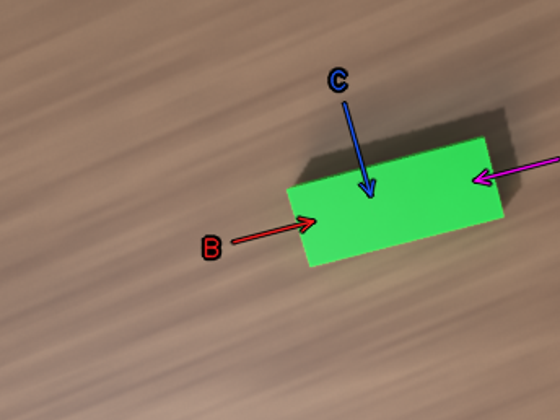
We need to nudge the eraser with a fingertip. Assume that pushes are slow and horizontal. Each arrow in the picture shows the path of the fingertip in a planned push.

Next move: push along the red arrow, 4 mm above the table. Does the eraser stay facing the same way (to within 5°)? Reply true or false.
true

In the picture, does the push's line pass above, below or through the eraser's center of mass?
Through it

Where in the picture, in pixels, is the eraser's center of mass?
(397, 200)

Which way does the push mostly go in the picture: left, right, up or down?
right

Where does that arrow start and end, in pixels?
From (233, 242) to (313, 221)
